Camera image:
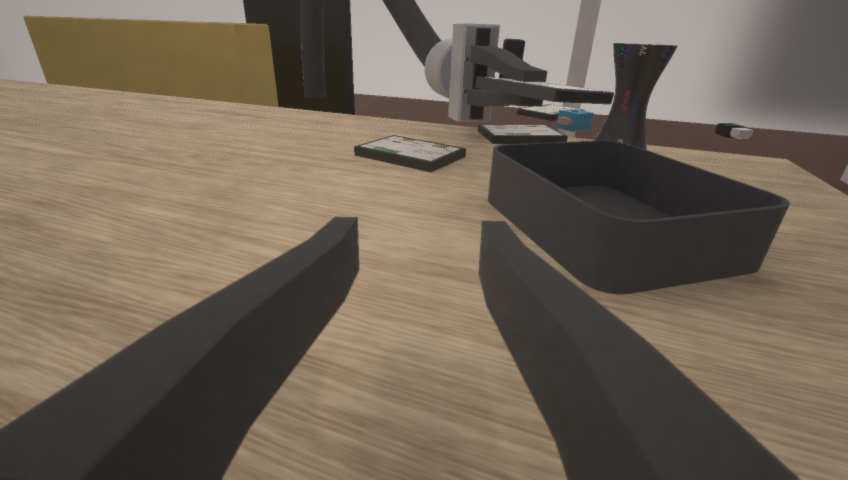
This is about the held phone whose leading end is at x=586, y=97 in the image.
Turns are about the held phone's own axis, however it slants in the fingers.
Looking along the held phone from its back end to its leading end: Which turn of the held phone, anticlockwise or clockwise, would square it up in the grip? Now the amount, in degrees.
clockwise, 4°

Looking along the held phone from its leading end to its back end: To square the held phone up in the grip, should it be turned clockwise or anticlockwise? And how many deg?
anticlockwise, 4°

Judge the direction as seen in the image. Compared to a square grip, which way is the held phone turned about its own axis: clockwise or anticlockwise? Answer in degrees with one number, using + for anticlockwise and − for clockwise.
-4

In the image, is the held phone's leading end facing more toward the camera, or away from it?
toward

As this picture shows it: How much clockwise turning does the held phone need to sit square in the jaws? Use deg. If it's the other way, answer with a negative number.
-4
